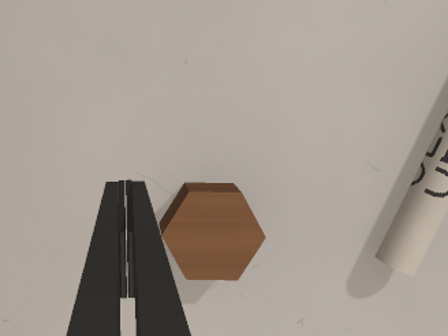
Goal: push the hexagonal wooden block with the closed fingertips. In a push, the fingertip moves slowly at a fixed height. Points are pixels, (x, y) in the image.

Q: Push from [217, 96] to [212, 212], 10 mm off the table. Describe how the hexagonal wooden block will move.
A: It slides along with almost no turn.
